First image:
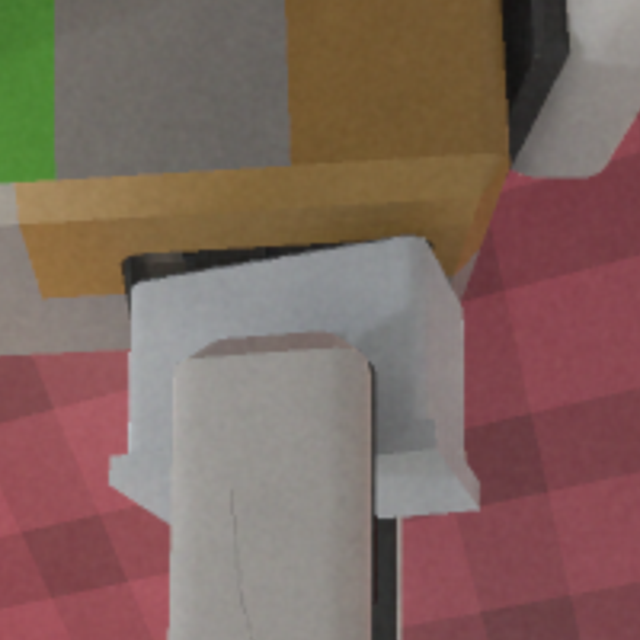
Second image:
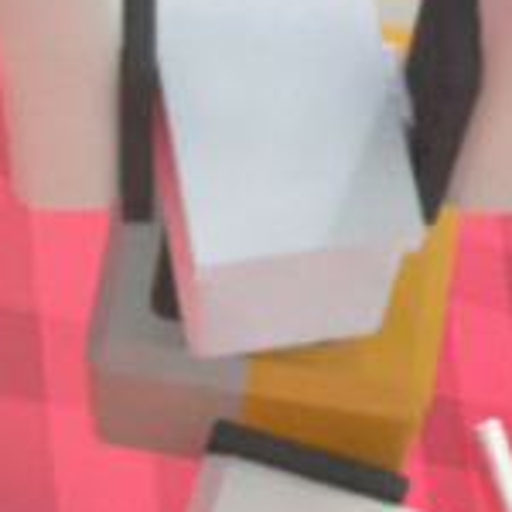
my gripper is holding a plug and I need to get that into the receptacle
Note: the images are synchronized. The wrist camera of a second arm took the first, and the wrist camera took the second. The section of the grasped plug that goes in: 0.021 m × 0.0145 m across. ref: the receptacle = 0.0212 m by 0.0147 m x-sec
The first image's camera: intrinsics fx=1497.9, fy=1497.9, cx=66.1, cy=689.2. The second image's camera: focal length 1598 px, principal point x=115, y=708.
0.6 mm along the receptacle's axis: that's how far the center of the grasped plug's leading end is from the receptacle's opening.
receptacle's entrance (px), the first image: x=273, y=290
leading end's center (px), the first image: x=299, y=297
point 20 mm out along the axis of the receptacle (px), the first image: x=281, y=560
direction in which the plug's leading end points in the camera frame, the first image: [0.03, -0.99, 0.15]
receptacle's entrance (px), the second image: x=266, y=204
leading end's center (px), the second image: x=262, y=222
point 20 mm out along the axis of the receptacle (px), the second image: x=288, y=39
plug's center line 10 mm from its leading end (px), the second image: x=273, y=143
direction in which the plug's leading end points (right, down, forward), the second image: [0.01, 0.25, 0.97]
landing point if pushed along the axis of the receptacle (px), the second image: x=261, y=226
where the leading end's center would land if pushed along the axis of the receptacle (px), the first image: x=298, y=289
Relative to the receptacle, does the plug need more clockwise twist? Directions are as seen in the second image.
Yes.
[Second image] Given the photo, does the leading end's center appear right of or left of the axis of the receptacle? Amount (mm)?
0.1 mm left
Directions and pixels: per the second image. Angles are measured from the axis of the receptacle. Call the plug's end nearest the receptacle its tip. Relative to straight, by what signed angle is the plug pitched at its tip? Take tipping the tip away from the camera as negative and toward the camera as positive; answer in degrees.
+2°
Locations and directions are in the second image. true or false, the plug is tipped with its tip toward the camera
true
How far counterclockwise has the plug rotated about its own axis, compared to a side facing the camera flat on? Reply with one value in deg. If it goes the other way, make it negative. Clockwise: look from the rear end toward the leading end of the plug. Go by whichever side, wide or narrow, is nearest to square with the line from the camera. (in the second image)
17
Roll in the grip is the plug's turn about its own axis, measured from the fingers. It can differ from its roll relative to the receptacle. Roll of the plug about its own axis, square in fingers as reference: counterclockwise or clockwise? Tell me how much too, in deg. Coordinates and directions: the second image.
10 degrees counterclockwise
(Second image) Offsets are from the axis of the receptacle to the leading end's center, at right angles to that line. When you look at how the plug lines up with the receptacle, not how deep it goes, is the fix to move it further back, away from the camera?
Yes
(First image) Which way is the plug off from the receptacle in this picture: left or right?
right
